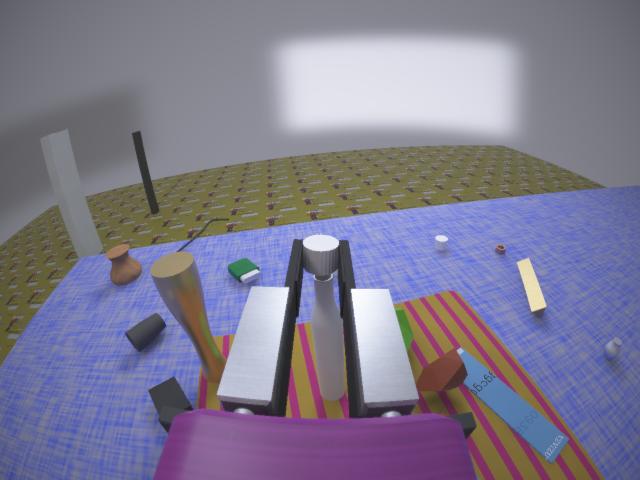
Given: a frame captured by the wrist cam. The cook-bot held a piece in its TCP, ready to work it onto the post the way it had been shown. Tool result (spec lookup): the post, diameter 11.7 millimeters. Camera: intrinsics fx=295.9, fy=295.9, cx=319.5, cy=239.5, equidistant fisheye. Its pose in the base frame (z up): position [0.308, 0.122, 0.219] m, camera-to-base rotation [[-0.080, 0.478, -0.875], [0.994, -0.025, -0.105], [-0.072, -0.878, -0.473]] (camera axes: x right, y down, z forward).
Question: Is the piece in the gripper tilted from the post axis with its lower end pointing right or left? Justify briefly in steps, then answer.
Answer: Lower end at [320, 266]
10 mm back along its center line: [320, 250]
If it were straight, that would be at [319, 250]
The difference has a component of 1.7 px right
At about 1.87 px/mm, that's 1.7 / 1.87 = 0.9 mm
Its tail end leans asin(0.9 / 10) = 5° that way, so its lower end points left
Answer: Left
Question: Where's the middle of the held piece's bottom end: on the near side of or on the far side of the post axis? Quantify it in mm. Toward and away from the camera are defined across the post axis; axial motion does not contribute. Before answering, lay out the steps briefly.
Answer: Lower end at [320, 266], post at [323, 275]
Gap along the axis ≈ 8.9 mm
Pushed straight on, it lands at [321, 279]
Its miss has a component of 3.1 px to the near side
Scale that way ≈ 1.01 px/mm
Offset = 3.1 / 1.01 = 3.1 mm
Answer: 3.1 mm to the near side
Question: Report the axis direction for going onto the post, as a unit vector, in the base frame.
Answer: [0.00, 0.00, -1.00]
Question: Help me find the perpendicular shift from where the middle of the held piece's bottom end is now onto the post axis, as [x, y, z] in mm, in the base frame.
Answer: [-3.1, 0.6, 0.0]
